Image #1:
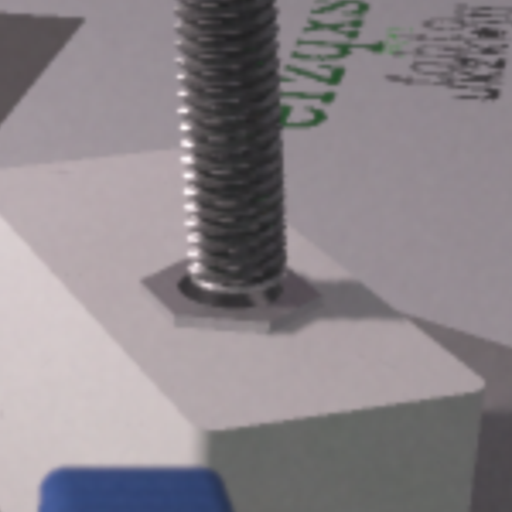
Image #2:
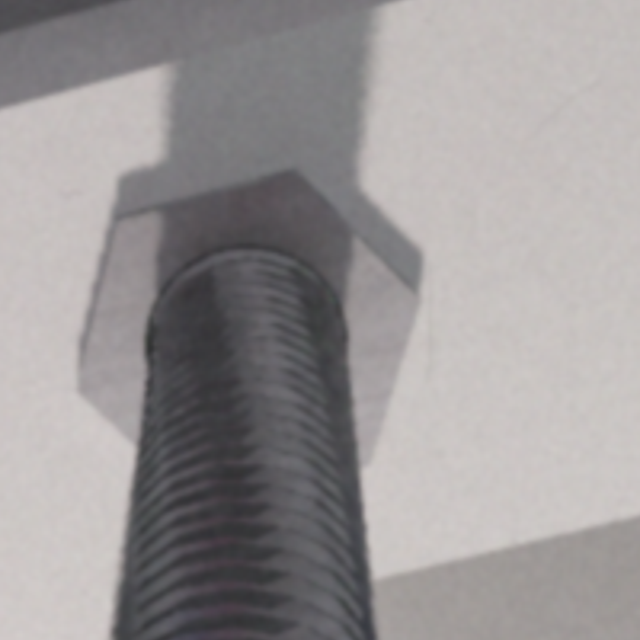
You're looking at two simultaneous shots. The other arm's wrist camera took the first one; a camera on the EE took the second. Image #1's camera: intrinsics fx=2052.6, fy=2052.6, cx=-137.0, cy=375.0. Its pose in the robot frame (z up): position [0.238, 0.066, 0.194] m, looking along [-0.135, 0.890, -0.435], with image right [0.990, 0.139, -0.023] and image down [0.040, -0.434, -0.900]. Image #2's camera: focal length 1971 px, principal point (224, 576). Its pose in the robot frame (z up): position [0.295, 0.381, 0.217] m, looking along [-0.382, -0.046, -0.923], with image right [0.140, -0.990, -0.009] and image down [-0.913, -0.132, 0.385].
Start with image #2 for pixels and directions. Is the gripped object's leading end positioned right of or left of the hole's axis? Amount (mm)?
0 mm
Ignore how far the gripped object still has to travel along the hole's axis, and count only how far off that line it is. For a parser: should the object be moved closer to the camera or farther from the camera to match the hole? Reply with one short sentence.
It should be moved farther from the camera.
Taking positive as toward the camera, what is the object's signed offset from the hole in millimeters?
+1 mm
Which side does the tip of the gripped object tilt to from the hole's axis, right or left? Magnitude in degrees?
Right, 1°
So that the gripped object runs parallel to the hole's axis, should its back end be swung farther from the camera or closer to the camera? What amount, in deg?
Closer, 6°
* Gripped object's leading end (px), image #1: (238, 275)
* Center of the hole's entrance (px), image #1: (230, 287)
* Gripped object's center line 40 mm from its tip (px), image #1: (227, 34)
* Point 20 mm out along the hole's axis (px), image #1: (237, 170)
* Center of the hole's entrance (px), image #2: (246, 346)
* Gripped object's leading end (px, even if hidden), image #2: (248, 338)
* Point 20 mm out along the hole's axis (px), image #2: (247, 423)
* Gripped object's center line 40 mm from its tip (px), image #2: (244, 575)
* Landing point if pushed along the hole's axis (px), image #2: (248, 332)
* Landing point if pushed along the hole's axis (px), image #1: (237, 287)
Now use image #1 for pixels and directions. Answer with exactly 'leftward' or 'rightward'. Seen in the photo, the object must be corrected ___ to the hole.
leftward
